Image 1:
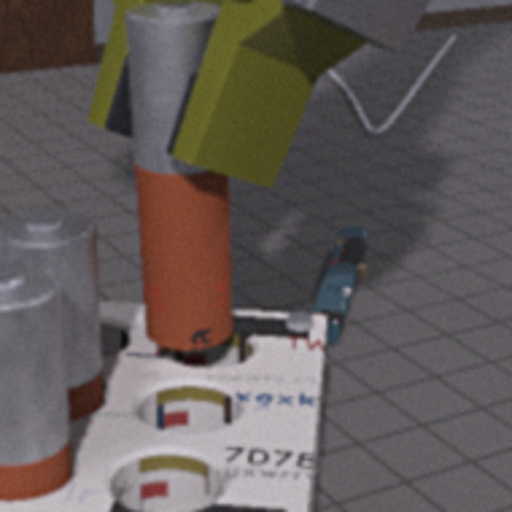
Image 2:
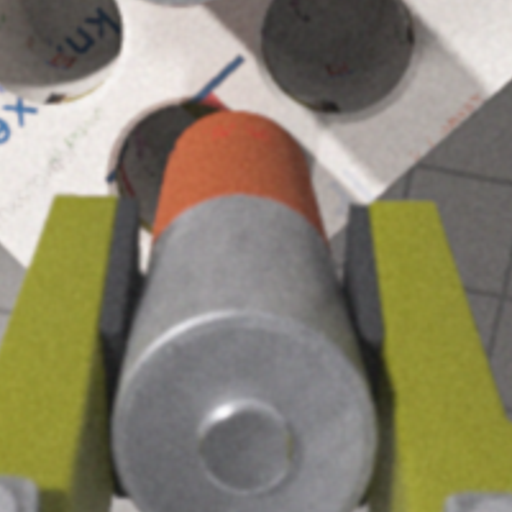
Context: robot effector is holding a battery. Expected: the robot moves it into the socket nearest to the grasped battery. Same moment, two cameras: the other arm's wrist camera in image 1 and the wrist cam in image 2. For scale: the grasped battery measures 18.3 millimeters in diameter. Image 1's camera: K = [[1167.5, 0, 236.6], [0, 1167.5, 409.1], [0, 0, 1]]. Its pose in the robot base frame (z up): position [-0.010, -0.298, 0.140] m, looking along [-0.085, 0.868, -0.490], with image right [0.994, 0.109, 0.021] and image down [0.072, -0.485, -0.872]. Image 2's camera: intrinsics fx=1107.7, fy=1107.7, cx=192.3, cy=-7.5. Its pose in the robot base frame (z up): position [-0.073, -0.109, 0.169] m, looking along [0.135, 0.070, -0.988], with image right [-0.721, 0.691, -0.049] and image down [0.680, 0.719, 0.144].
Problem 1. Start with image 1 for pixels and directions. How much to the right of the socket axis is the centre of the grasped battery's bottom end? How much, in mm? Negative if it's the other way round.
-3.8
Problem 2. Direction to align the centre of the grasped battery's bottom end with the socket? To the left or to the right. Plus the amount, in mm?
Right, 3.8 mm
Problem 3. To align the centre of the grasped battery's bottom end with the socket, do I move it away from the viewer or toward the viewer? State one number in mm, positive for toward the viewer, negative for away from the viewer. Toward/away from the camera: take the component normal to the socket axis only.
4.9
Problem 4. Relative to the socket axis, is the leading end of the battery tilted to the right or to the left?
Right
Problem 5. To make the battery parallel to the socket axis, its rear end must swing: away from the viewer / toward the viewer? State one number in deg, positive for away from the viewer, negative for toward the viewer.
1
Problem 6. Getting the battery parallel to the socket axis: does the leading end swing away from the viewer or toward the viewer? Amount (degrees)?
Toward, 1°
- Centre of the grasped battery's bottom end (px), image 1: [189, 331]
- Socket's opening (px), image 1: [207, 344]
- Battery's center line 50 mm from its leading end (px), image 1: [179, 92]
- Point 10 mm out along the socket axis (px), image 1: [207, 300]
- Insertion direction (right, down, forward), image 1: [-0.02, 0.87, 0.49]
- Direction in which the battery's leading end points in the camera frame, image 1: [0.02, 0.87, 0.50]
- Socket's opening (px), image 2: [188, 177]
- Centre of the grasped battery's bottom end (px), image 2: [237, 180]
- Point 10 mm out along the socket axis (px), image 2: [184, 203]
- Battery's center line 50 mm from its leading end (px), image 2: [242, 348]
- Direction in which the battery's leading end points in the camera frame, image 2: [0.03, -0.11, 0.99]
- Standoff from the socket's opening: 0.7 mm
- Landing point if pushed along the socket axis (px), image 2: [237, 178]
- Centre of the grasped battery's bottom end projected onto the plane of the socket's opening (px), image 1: [189, 334]
